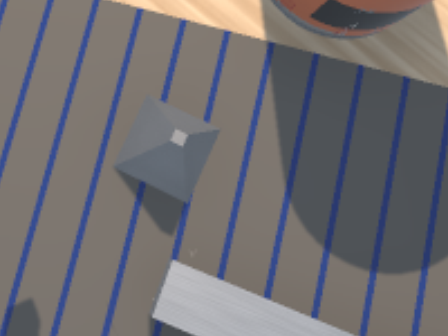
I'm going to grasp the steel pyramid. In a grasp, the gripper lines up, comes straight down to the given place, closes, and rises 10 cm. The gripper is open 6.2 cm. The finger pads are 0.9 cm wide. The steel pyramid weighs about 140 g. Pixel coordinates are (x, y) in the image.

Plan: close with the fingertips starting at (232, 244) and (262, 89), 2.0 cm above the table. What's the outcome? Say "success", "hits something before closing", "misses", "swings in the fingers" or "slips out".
misses
